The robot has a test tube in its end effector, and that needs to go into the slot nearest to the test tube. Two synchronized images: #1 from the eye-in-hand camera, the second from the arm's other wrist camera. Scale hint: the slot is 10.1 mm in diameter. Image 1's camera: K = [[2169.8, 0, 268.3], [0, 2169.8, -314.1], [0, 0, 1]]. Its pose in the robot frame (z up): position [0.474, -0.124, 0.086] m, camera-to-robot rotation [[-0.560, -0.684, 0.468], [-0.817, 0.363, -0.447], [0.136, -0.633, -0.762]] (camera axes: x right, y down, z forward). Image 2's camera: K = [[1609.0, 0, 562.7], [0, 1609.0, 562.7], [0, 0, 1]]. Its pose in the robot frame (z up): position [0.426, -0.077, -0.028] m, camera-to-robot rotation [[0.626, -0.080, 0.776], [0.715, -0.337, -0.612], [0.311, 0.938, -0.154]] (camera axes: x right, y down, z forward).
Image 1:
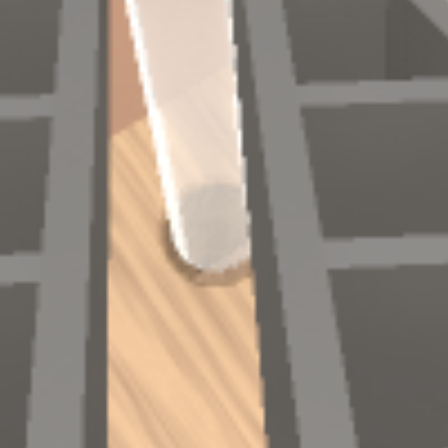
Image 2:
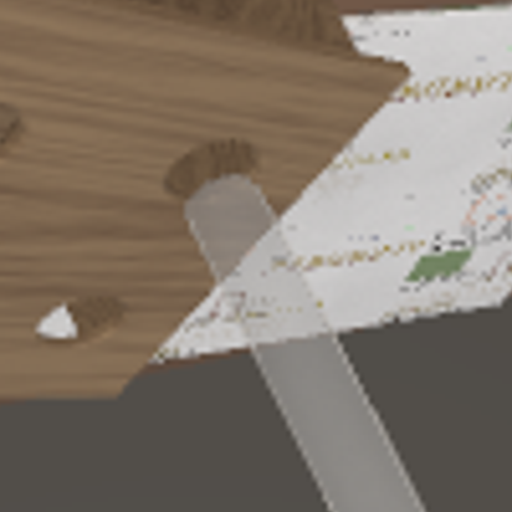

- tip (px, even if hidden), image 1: (216, 232)
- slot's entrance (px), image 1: (216, 231)
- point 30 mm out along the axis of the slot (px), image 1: (211, 101)
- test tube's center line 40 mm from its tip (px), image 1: (188, 46)
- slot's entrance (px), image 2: (212, 173)
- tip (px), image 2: (220, 198)
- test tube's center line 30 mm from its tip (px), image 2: (342, 440)
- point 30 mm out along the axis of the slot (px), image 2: (321, 416)
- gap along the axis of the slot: 4 mm
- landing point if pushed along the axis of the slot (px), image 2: (206, 166)
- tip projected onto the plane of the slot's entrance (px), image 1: (216, 247)
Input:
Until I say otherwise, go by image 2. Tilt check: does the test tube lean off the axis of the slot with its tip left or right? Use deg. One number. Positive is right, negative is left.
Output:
-2.4
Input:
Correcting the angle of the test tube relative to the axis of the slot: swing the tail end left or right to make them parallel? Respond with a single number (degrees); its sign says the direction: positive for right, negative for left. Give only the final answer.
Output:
-2.4
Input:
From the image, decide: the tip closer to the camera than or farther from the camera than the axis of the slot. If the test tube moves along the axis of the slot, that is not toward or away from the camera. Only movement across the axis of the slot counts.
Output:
closer
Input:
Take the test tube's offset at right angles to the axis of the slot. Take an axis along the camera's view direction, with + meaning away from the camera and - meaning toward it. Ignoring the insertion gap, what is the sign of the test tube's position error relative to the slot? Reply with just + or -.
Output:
-
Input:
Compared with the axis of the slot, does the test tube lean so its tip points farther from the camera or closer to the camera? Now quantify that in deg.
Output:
farther, 0.3°
